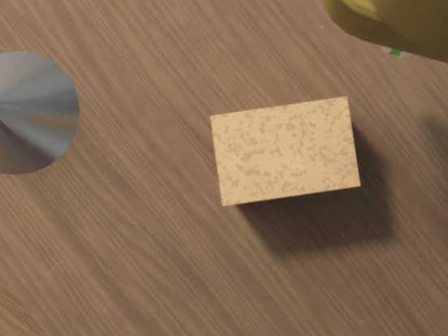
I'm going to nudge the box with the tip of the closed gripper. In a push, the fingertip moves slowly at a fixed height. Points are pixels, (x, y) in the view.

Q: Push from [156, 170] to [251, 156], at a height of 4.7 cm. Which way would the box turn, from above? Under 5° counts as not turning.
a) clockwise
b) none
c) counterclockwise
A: b
